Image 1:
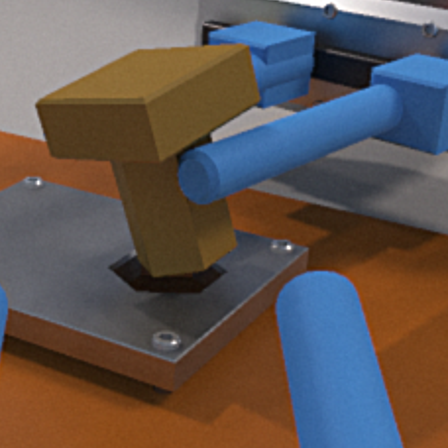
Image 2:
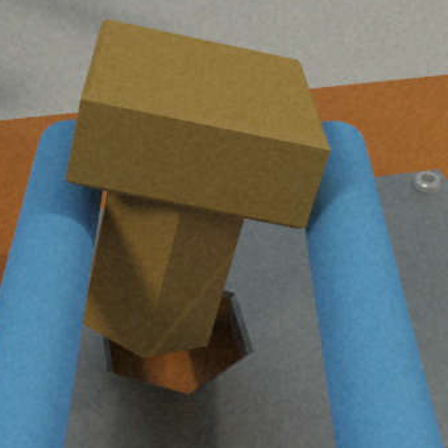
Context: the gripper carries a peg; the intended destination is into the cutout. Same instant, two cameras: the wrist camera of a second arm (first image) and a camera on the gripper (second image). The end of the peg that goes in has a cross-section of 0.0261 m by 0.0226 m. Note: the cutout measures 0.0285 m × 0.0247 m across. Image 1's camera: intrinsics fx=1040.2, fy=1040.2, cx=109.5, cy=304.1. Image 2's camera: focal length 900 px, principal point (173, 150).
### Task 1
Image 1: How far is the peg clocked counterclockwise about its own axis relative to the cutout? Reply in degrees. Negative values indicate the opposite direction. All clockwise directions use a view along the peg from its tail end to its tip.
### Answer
-11
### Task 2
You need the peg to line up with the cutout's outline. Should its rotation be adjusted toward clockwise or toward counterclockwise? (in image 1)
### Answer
It should be adjusted toward counterclockwise.
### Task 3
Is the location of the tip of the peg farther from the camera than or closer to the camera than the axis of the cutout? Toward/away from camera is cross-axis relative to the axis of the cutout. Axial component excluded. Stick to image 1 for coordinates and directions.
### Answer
closer
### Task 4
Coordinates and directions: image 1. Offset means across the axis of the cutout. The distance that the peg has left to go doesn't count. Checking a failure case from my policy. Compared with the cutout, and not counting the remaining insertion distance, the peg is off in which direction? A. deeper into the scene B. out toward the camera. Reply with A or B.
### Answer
B
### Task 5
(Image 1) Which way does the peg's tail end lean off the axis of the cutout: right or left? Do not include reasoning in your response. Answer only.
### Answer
left
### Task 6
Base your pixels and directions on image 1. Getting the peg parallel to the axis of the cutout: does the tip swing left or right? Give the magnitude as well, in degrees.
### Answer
left, 16°
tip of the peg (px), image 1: (187, 255)
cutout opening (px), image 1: (167, 269)
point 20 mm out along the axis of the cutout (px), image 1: (170, 196)
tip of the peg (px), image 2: (145, 315)
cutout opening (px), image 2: (174, 330)
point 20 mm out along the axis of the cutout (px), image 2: (173, 249)
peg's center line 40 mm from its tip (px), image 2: (194, 119)
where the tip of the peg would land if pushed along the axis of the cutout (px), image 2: (146, 336)
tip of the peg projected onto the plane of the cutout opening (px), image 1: (186, 274)
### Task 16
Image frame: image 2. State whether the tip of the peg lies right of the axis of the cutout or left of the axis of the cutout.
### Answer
left
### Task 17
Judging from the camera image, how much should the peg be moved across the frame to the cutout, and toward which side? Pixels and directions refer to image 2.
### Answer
5 mm toward the right
